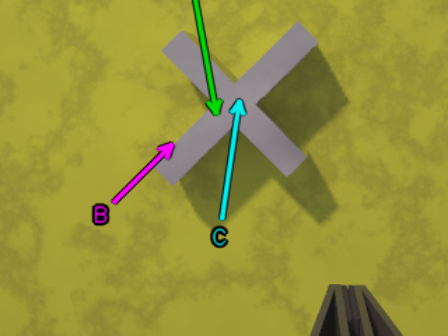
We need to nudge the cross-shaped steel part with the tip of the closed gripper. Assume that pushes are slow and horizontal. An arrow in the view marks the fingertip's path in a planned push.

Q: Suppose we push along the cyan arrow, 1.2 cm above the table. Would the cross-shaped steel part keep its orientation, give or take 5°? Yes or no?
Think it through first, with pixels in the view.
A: The push goes from (222, 218) to (239, 101).
In the view, it goes mostly up.
The center of mass is at (238, 102).
The push's line passes through the center of mass.
Pushing up, through the center of mass, slides it with almost no turn.
Answer: Yes
